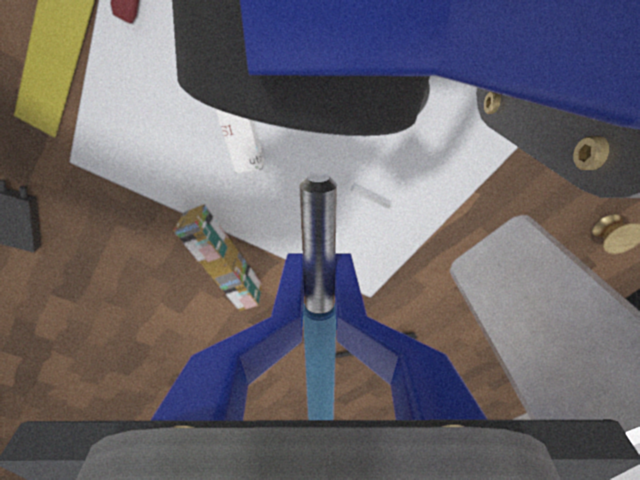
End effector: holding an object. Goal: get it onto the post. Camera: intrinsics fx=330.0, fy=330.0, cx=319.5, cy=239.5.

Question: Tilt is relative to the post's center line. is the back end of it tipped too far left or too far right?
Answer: right
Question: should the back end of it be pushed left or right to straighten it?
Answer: left
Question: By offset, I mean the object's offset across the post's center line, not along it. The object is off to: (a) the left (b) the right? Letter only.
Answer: a
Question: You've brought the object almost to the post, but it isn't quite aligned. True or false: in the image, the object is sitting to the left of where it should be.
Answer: True
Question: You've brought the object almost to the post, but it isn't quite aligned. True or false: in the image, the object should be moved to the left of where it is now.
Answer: False
